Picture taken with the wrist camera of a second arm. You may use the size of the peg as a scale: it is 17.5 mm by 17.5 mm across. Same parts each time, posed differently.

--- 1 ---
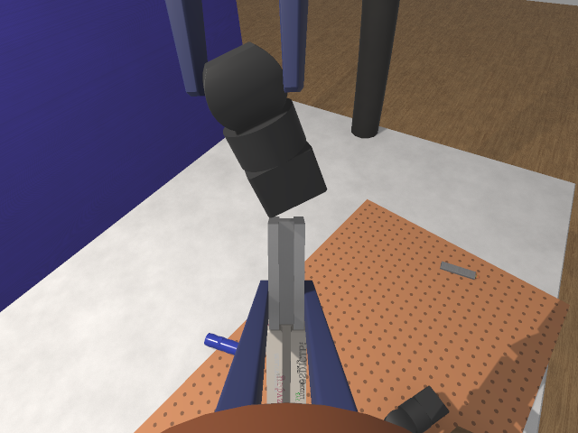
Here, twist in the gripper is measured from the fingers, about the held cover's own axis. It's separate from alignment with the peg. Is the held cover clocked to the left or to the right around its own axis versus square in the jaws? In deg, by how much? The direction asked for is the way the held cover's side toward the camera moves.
28.4° right
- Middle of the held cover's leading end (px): [290, 189]
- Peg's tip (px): [286, 219]

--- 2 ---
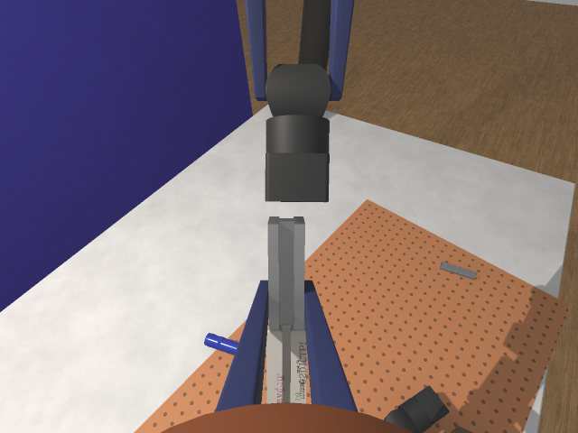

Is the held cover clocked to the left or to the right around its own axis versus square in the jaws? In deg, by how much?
1.7° left
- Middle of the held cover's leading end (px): [296, 200]
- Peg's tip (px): [286, 219]

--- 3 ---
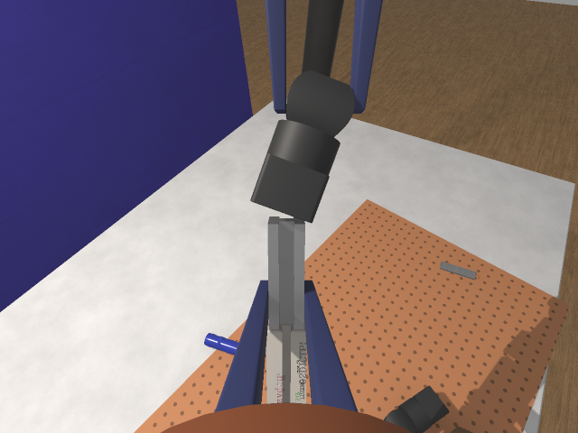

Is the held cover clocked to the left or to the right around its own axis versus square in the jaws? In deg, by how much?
1.3° right
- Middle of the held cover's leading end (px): [281, 210]
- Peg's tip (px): [286, 219]

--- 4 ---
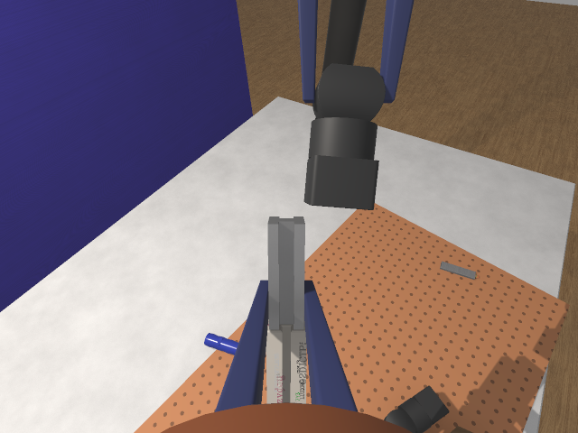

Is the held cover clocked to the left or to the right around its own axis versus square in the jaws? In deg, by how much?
5.2° right
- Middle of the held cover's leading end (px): [336, 205]
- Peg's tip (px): [286, 219]

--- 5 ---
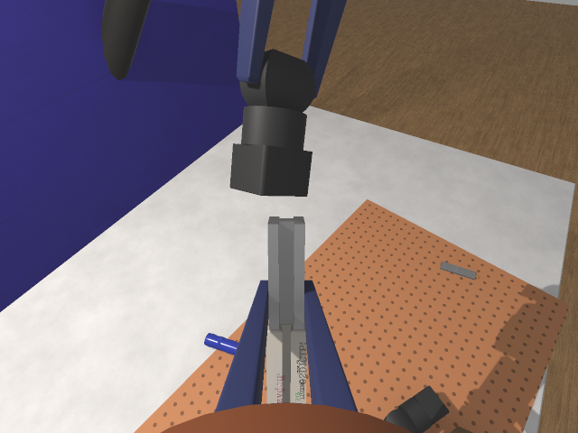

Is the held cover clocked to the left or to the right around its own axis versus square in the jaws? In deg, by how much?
0.0°
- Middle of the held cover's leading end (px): [268, 192]
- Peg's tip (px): [286, 219]

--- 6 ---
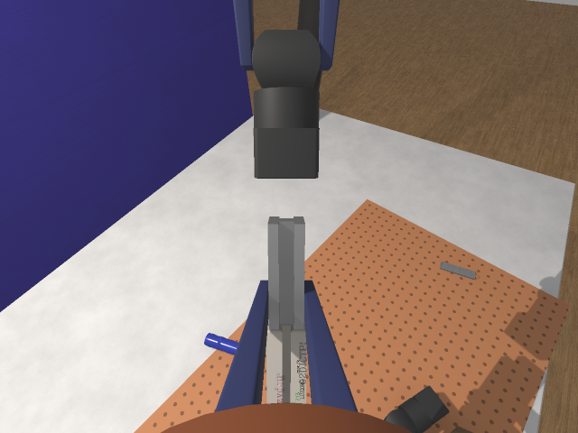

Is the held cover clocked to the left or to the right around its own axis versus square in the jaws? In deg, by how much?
0.0°
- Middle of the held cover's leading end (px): [286, 175]
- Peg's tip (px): [286, 219]

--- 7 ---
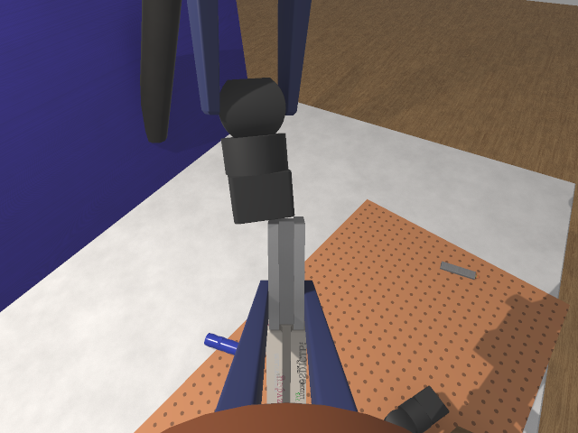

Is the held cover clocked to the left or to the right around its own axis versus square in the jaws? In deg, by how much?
17.3° left
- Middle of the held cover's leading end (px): [261, 213]
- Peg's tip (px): [286, 219]

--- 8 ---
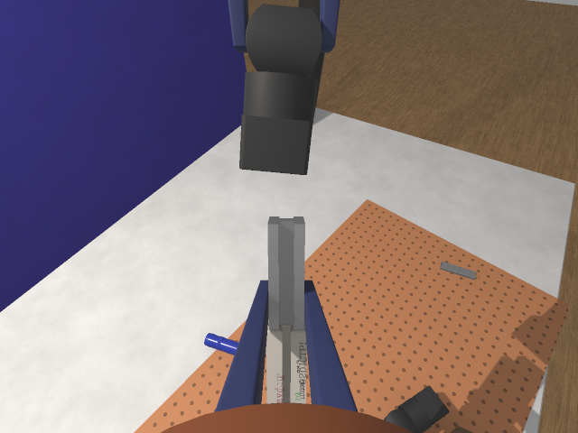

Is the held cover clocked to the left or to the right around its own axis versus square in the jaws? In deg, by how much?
0.3° left
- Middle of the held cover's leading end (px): [274, 167]
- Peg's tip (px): [286, 219]
